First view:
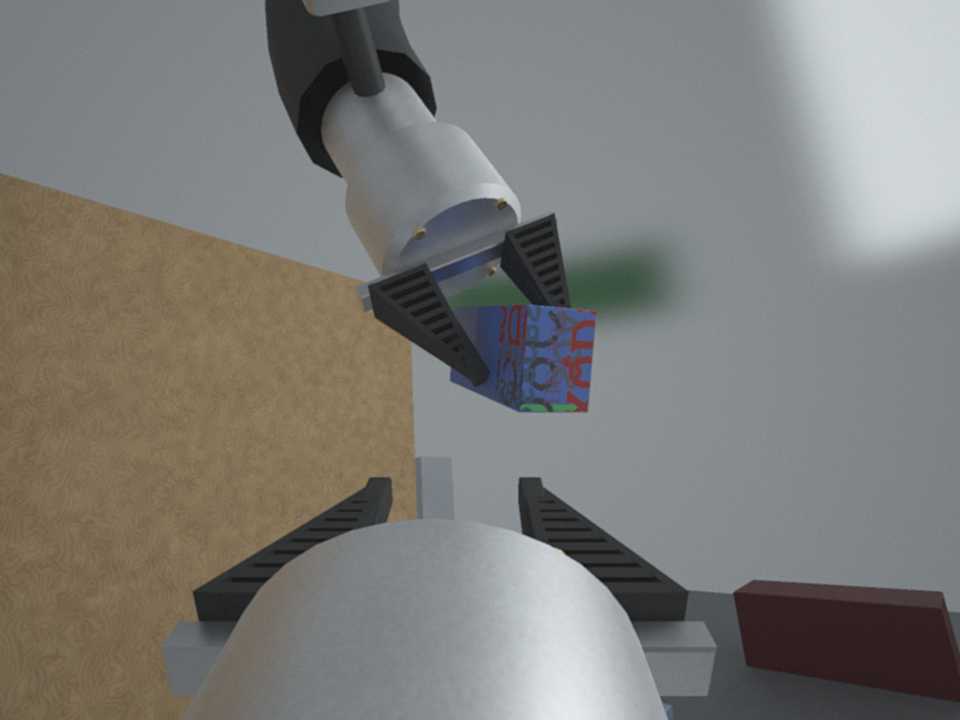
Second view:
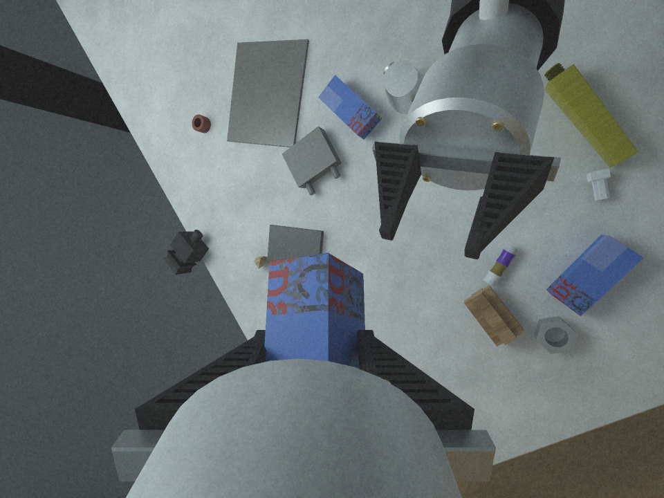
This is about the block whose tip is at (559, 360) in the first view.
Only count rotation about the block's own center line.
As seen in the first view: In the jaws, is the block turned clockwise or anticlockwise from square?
Clockwise

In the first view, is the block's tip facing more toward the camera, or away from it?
Toward

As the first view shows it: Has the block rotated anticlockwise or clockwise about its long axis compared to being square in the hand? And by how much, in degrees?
26.3° clockwise
